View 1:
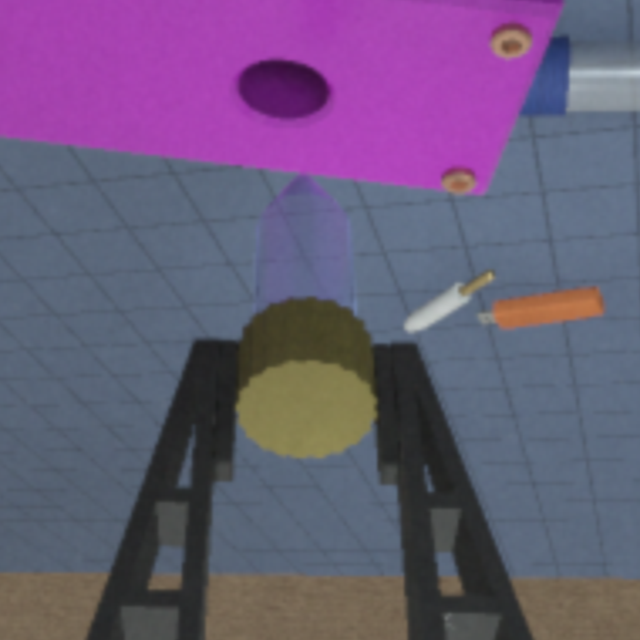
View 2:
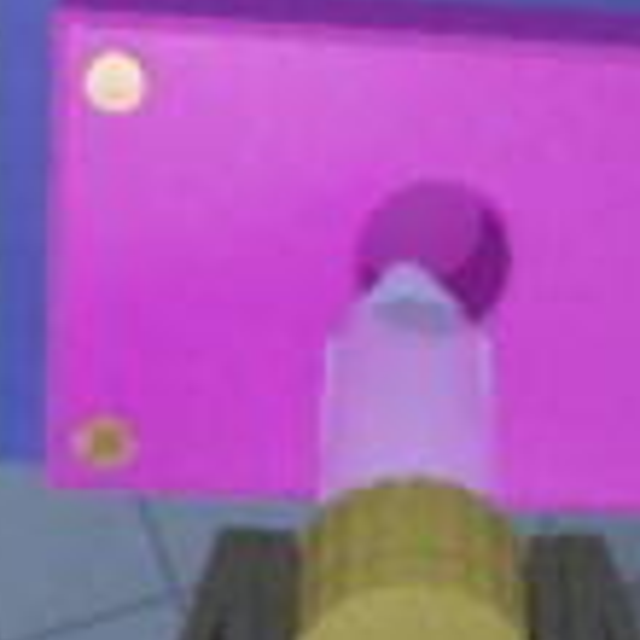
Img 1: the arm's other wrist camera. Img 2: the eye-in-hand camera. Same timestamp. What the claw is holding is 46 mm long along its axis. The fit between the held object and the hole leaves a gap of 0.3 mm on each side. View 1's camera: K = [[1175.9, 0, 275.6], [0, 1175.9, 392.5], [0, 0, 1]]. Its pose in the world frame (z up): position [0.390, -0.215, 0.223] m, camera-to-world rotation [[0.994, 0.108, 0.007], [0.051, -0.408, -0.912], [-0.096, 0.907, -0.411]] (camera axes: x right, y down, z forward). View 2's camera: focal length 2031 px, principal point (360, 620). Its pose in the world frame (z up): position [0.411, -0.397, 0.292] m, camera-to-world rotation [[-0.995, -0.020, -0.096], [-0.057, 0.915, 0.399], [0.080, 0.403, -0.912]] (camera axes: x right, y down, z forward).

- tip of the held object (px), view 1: (303, 183)
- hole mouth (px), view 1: (282, 95)
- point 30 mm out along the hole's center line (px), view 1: (261, 273)
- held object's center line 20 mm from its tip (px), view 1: (304, 271)
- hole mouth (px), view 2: (437, 266)
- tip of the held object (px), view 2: (406, 278)
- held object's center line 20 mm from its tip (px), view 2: (408, 430)
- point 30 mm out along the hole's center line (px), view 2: (482, 361)
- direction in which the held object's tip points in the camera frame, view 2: [0.01, -0.70, 0.71]
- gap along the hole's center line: 0.0134 m
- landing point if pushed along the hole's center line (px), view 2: (391, 240)
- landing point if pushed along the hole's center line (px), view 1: (310, 107)
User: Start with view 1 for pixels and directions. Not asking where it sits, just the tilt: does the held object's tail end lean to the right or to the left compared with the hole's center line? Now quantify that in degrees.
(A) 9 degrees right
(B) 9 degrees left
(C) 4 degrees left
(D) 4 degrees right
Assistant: D
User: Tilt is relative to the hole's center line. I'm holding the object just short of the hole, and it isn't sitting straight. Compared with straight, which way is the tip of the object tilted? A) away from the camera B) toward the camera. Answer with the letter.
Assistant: A
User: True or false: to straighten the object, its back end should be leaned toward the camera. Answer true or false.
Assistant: false
